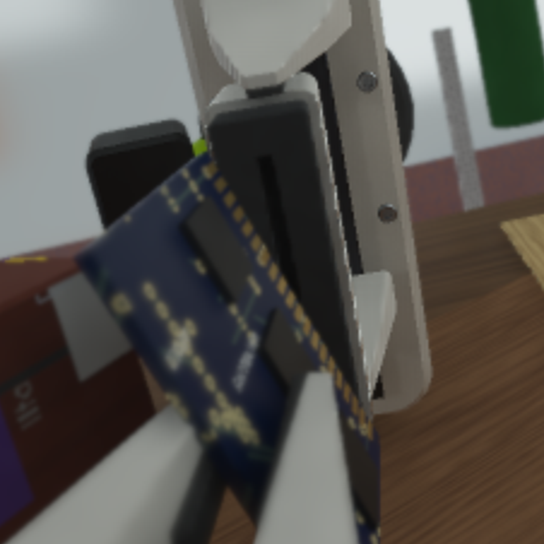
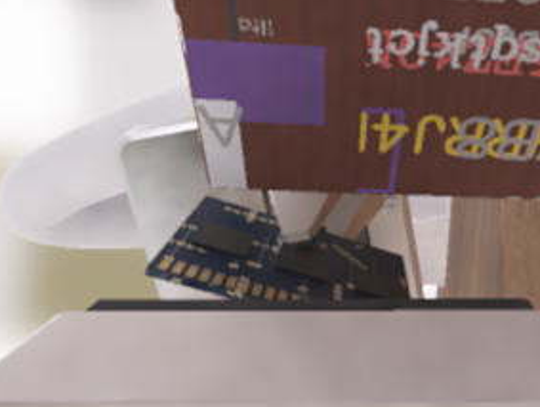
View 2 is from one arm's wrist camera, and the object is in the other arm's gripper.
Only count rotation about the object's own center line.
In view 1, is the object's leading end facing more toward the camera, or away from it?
Away

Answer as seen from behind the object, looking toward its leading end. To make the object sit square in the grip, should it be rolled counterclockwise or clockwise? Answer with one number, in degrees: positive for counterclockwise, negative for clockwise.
-29

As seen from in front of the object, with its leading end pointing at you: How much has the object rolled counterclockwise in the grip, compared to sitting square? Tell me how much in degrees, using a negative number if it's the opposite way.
-29

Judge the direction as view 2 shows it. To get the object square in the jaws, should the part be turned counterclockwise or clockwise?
Counterclockwise
